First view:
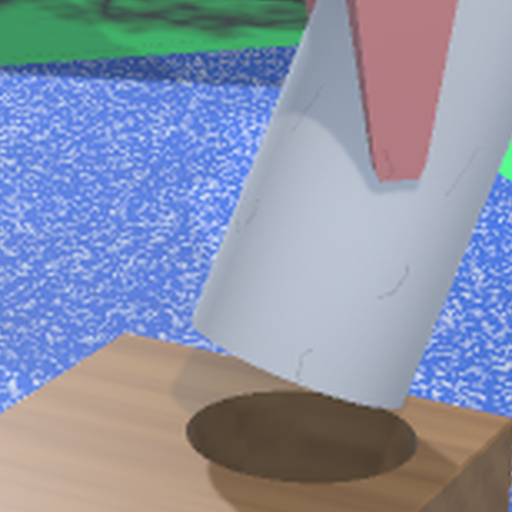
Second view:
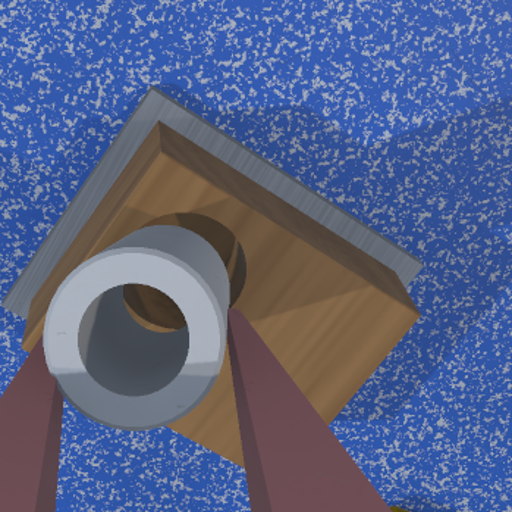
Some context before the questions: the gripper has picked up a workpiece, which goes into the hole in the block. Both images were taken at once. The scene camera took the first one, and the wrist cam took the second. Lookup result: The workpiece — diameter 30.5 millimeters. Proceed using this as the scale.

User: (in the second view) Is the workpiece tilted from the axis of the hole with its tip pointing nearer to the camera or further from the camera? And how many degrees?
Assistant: Further, 20.8 degrees
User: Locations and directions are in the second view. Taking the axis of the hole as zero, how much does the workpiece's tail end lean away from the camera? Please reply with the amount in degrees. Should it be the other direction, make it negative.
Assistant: -20.8
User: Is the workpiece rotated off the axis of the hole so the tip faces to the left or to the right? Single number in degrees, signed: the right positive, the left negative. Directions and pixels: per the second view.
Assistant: 5.0
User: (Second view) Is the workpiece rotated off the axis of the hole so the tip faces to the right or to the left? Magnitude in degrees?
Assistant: Right, 5.0 degrees
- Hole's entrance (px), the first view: (301, 435)
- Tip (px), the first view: (297, 360)
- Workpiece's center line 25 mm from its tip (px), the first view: (366, 188)
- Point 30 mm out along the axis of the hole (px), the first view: (312, 222)
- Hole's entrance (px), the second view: (182, 272)
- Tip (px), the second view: (163, 291)
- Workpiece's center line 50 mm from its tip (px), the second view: (138, 331)
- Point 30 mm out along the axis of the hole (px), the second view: (189, 338)
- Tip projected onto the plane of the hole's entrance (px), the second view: (162, 273)
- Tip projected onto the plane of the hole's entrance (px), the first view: (293, 421)
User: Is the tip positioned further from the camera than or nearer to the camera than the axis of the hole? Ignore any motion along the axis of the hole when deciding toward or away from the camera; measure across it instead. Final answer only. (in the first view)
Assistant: Further
